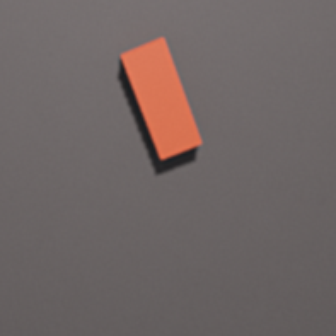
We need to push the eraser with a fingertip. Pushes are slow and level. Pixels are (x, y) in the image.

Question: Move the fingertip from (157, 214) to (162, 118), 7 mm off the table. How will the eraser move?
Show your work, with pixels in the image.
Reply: In the image, it goes mostly up.
The center of mass is at (161, 99).
The push's line passes through the center of mass.
Pushing up, through the center of mass, slides it with almost no turn.
Answer: It slides along with almost no turn.
